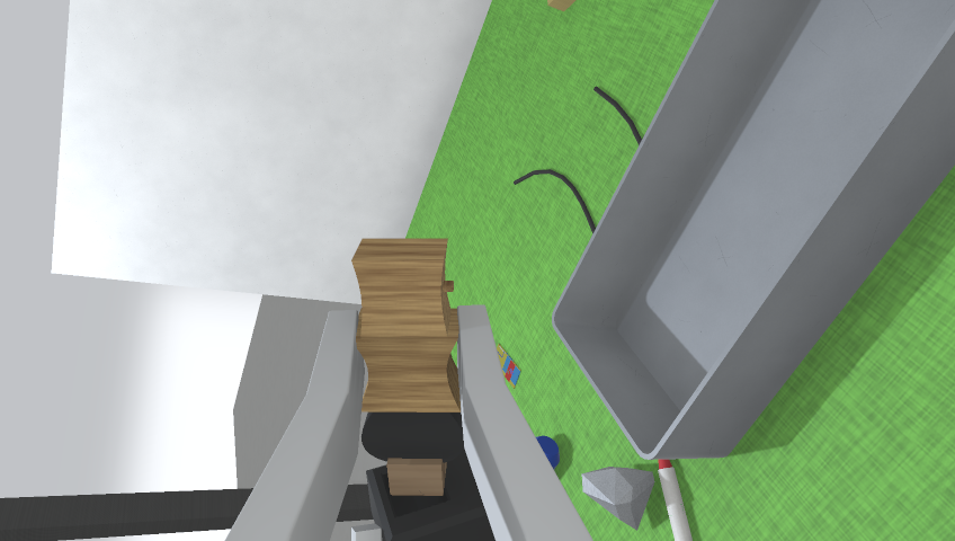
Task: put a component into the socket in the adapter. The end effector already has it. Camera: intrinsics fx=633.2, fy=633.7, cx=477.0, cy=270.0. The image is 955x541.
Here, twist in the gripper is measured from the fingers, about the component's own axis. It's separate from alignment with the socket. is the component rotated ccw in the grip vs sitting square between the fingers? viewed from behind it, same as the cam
no
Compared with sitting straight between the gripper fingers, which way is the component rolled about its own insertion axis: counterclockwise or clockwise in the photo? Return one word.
clockwise
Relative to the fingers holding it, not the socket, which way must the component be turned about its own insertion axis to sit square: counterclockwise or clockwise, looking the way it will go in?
Counterclockwise
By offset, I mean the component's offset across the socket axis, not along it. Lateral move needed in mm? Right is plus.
-2 mm
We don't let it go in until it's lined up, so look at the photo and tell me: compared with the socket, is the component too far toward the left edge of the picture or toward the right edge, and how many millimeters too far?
Toward the right edge, 2 mm
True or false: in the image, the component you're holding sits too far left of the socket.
False
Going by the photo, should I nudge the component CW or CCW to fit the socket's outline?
Nudge it 23° CCW.
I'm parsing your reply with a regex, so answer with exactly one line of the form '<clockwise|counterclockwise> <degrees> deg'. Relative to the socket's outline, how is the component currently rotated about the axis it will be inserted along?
clockwise 23 deg
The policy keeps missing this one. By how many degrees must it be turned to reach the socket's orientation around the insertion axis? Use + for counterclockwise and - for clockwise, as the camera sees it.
23°
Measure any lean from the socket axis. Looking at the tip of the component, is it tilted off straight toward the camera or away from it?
Toward
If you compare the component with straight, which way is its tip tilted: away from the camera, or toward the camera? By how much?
Toward the camera, 8 degrees
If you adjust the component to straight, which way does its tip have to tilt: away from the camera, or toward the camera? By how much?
Away from the camera, 8 degrees
